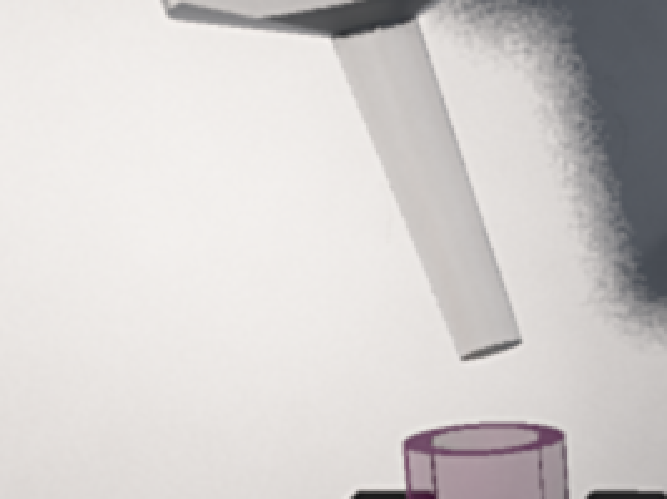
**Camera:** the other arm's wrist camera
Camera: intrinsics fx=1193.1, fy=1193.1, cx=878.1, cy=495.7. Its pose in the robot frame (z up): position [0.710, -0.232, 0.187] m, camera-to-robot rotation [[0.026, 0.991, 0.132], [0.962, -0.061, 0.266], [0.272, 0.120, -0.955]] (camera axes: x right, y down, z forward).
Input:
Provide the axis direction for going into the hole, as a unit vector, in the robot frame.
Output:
[0.99, 0.00, -0.14]

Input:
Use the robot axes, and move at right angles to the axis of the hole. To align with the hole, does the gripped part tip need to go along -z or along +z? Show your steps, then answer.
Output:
Move right ≈ -0.9 mm, along [-0.01, 1.00, -0.04]
Move farther from the camera ≈ 2.5 mm, along [-0.14, -0.04, -0.99]
z: -0.9 × -0.04 + 2.5 × -0.99 = -2.4 mm
Final answer: -z

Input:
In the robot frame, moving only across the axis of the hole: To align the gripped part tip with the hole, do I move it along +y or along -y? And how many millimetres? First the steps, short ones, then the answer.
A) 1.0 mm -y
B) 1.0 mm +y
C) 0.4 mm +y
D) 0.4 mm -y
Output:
Move right ≈ -0.9 mm, along [-0.01, 1.00, -0.04]
Move farther from the camera ≈ 2.5 mm, along [-0.14, -0.04, -0.99]
y: -0.9 × 1.0 + 2.5 × -0.04 = -1.0 mm
Final answer: A

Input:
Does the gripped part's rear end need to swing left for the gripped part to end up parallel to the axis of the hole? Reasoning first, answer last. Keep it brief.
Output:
Leading end at x=491, y=350
20 mm back along its center line: x=384, y=57
If it were straight, that would be at x=469, y=49
The difference has a component of 85.5 px left
At about 16.25 px/mm, that's 85.5 / 16.25 = 5.3 mm
Its rear end leans asin(5.3 / 20) = 15° that way, so its leading end points right
Final answer: no

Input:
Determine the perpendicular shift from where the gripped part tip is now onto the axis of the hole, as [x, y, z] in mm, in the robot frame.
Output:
[-0.3, -1.0, -2.4]

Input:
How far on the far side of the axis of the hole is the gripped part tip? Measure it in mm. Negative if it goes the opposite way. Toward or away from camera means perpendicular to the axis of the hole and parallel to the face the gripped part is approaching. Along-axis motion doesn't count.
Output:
-2.5

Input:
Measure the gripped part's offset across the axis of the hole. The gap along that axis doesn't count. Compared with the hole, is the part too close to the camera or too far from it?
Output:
Too close

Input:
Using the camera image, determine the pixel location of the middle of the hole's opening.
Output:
x=485, y=438

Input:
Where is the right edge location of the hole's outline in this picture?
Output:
x=539, y=435

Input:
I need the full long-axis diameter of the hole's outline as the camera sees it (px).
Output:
109 px

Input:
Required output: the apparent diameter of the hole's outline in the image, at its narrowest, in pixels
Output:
22 px

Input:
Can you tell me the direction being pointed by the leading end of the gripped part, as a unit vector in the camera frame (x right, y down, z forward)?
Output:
[0.23, 0.91, 0.35]

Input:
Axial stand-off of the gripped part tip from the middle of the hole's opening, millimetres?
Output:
6.9 mm

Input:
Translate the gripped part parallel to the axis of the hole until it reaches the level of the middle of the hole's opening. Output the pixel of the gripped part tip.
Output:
x=498, y=444

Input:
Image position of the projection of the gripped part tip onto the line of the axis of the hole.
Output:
x=478, y=345

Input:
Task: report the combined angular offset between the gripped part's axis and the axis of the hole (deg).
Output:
15 degrees
